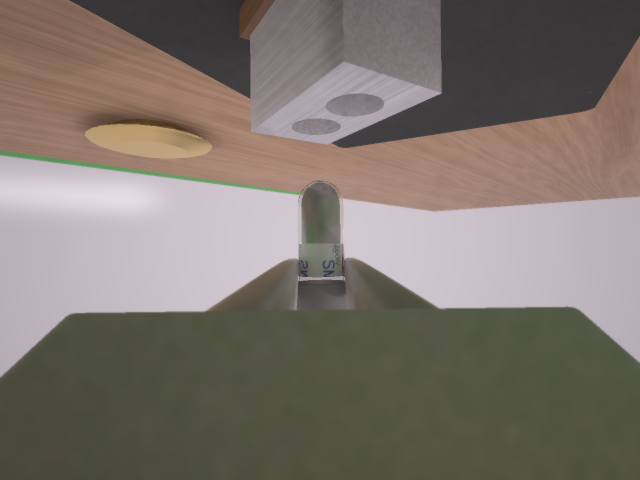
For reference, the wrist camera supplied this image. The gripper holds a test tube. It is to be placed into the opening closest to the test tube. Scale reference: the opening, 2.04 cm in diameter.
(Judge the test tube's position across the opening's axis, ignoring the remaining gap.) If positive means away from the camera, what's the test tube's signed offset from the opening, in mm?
-4 mm
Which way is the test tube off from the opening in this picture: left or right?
right
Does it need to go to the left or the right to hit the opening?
left
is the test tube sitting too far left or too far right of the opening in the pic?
too far right
